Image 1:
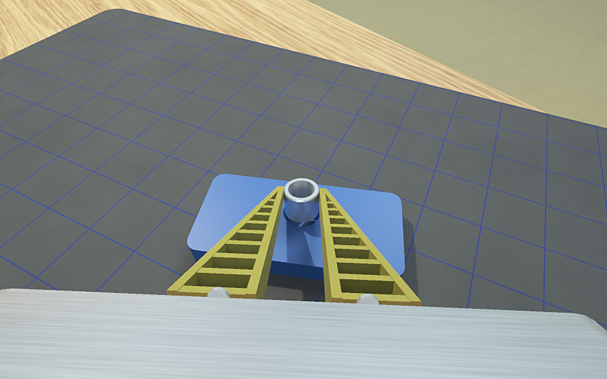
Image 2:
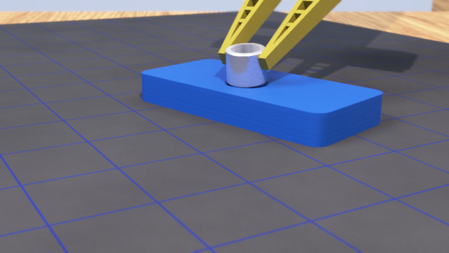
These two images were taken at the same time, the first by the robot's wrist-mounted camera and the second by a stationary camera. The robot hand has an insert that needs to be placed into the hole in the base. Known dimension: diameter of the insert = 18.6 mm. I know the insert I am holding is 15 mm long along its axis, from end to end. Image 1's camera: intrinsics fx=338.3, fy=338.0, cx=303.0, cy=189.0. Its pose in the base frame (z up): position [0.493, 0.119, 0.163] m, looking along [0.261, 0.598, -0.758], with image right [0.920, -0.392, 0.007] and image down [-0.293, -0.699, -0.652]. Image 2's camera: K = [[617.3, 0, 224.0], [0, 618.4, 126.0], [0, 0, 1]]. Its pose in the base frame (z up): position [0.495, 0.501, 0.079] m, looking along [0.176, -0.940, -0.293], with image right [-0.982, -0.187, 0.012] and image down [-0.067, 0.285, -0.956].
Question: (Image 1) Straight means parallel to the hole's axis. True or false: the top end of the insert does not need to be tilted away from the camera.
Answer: True

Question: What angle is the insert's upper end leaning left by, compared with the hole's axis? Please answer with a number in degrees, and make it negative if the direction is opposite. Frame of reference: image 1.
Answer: +1
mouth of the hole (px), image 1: (301, 211)
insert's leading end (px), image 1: (301, 209)
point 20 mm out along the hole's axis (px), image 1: (302, 187)
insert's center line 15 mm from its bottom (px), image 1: (301, 189)
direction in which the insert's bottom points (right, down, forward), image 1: [0.01, 0.75, 0.66]
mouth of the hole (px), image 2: (246, 83)
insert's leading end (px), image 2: (246, 80)
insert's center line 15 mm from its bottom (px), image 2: (245, 49)
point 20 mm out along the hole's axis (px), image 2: (247, 40)
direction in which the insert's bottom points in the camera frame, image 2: [0.05, 0.91, 0.41]
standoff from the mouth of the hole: 1.5 mm
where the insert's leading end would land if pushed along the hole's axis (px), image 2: (246, 83)
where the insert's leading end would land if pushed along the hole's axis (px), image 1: (301, 211)
